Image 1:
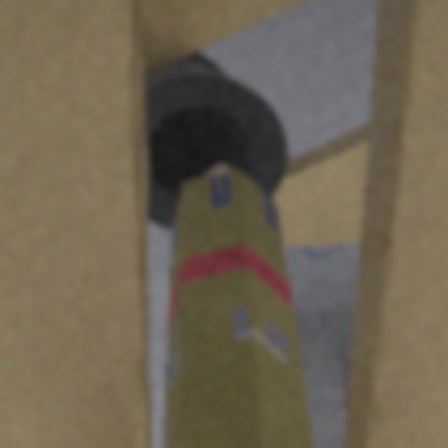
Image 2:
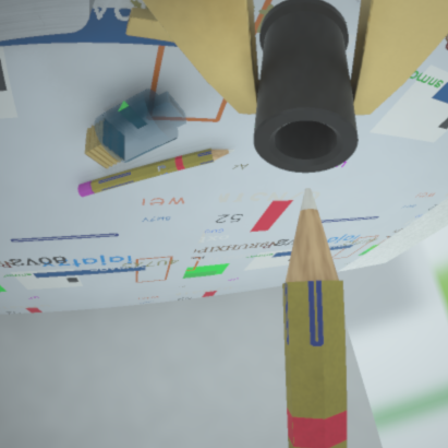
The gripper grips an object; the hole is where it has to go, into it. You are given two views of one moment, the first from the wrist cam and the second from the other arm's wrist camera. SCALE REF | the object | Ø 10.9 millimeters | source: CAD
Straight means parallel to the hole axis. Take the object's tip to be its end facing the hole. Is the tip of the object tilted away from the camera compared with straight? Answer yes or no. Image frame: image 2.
no

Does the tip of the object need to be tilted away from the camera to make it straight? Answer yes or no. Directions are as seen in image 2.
yes

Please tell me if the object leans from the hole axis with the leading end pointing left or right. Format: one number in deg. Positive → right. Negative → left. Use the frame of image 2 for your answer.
-2

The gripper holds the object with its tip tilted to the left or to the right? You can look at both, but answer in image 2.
The tip is tilted to the left.
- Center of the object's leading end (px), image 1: (221, 169)
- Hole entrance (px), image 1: (201, 155)
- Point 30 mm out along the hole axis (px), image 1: (252, 199)
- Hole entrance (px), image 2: (305, 145)
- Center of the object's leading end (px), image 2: (307, 188)
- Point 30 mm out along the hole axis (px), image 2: (306, 296)
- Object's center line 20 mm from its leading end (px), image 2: (312, 300)
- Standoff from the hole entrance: 10.3 mm
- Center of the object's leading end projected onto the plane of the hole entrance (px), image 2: (307, 144)
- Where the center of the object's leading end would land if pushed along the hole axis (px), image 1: (205, 156)

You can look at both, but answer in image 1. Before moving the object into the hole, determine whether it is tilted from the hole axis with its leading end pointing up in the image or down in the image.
Up

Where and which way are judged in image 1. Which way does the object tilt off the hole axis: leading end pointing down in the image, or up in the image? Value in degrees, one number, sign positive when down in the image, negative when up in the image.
-8
